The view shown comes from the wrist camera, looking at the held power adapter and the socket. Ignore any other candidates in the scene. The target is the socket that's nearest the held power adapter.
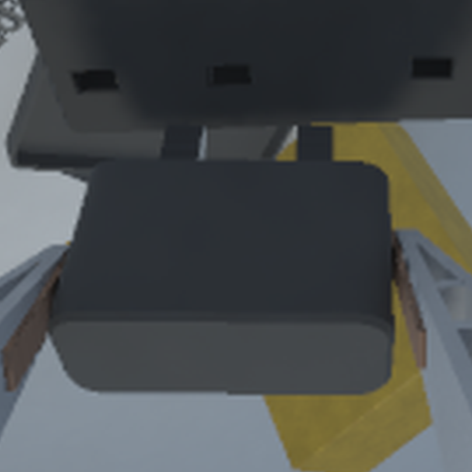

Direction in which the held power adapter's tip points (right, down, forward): [0.00, -0.71, 0.71]
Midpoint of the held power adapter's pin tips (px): (251, 131)
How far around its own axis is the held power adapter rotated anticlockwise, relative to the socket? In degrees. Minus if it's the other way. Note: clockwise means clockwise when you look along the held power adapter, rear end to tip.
-1
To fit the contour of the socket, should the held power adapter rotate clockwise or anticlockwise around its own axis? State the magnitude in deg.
1° anticlockwise
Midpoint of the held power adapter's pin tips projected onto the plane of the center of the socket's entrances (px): (252, 116)
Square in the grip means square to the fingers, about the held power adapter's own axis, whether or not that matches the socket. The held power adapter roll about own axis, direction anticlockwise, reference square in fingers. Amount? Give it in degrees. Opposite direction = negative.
0
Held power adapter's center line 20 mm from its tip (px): (240, 223)
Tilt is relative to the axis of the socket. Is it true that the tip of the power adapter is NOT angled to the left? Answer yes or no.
yes
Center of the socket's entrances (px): (162, 79)
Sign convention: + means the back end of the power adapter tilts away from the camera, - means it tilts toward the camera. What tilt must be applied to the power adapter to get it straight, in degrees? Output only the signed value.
+3
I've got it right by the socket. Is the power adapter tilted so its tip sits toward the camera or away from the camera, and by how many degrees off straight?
Tip away from the camera, 3°
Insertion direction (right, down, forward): [-0.04, -0.75, 0.66]
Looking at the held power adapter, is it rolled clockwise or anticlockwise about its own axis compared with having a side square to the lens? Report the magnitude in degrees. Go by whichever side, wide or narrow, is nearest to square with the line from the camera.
9° anticlockwise
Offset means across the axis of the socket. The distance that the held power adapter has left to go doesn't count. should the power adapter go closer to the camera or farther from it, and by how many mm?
closer to the camera, 7.1 mm
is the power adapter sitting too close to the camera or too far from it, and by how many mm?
too far from the camera, 7.1 mm
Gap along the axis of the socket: 3.5 mm
